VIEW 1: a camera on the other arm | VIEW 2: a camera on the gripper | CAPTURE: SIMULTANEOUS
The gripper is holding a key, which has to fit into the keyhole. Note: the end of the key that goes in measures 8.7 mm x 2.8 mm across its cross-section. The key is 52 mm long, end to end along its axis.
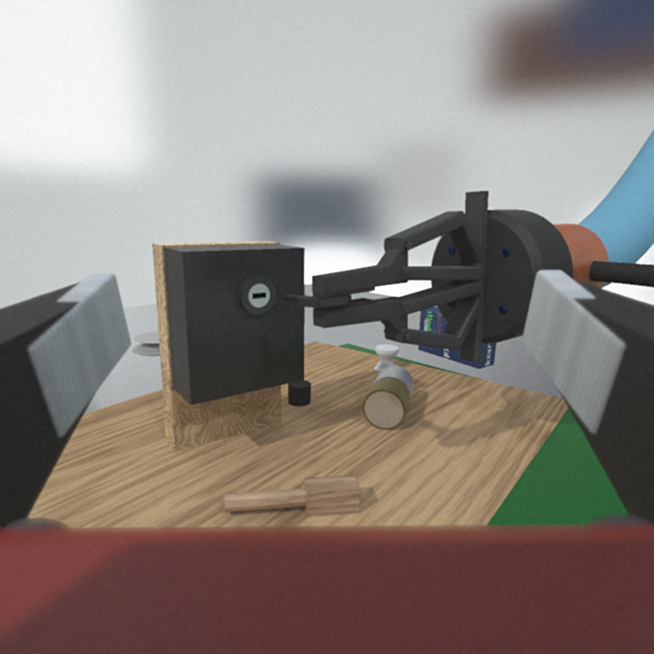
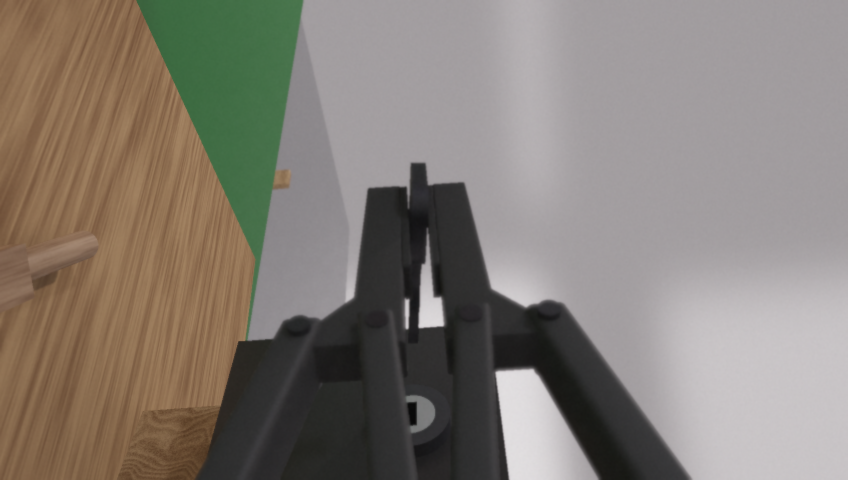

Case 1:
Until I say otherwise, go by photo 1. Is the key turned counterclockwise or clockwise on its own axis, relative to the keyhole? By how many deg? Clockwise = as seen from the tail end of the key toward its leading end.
counterclockwise, 2 degrees
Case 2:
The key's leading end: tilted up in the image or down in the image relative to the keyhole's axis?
down
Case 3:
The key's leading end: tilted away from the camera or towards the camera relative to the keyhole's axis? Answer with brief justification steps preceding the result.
If it were straight, the key would be seen about 32° from end-on
It's seen about 26° from end-on
Its tail end leans 32 - 26 = 6° towards the camera, so its leading end points away from the camera
Final answer: away
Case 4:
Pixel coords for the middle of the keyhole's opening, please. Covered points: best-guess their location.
(259, 295)
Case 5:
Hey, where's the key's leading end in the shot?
(288, 297)
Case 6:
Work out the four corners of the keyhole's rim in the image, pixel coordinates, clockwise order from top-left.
(252, 293), (266, 292), (266, 297), (252, 299)
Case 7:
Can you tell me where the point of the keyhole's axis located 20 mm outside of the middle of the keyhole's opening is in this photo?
(275, 300)
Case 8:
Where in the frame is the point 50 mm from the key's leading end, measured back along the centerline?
(334, 301)
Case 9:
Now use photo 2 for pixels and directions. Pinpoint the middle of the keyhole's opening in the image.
(411, 413)
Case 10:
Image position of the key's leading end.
(413, 340)
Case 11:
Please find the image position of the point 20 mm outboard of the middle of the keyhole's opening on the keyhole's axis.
(404, 368)
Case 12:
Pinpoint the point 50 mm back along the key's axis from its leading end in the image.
(418, 182)
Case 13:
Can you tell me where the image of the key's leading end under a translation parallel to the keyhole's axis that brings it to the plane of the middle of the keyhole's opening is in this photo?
(423, 416)
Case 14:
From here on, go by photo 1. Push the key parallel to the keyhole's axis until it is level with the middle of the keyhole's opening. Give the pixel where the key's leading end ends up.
(261, 289)
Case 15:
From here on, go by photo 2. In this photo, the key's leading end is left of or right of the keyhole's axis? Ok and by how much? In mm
right, 3.5 mm
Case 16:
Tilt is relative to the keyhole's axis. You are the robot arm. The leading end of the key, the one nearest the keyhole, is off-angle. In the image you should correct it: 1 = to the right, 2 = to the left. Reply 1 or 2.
1
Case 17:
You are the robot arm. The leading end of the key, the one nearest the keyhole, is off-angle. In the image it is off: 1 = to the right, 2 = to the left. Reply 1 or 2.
2
